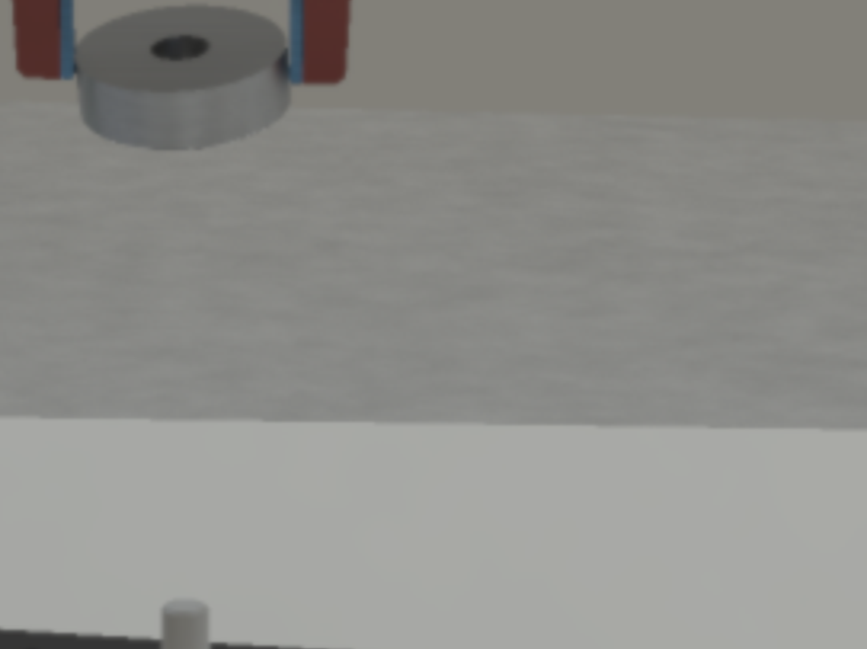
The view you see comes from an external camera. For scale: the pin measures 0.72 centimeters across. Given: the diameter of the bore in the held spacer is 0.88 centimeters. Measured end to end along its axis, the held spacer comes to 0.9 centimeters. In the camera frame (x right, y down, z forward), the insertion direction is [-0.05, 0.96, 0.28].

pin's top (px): (185, 605)
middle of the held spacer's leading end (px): (186, 105)
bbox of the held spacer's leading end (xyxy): [80, 62, 291, 150]
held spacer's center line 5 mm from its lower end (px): (183, 74)
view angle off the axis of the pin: 72°
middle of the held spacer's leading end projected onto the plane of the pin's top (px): (185, 598)
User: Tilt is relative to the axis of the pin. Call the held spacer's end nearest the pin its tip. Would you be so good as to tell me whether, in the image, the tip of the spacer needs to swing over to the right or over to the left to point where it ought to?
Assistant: It needs to swing 5° over to the left.
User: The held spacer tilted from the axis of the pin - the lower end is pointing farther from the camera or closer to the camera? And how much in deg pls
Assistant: 14° farther
